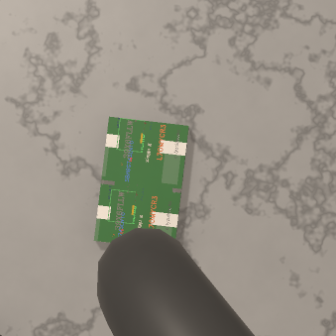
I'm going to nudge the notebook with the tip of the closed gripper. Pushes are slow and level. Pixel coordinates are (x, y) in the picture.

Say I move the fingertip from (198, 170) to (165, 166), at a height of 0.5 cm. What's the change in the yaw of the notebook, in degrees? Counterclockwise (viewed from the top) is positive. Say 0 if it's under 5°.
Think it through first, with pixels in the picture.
In the picture, it goes mostly left.
The center of mass is at (141, 183).
The push's line passes above the center of mass.
Pushing left, above the center of mass, turns it counterclockwise.
Answer: 10
